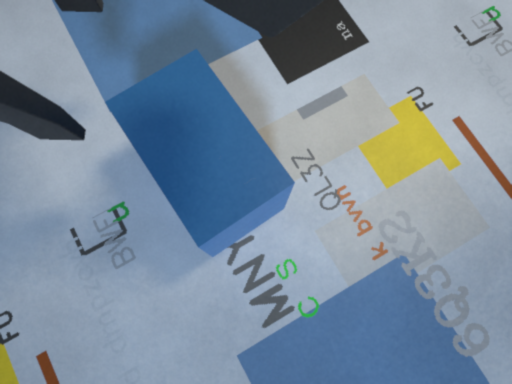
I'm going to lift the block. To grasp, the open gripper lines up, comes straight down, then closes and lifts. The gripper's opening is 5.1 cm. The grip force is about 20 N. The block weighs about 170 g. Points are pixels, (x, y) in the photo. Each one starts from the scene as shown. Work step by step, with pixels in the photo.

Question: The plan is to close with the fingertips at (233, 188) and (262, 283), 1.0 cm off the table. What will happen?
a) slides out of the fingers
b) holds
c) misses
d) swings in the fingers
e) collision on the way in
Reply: Way in: a finger hits the block at (246, 154).
Answer: e

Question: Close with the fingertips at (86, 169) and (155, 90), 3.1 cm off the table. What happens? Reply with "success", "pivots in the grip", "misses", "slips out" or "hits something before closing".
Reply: Way in: a finger hits the block at (157, 72).
Answer: hits something before closing
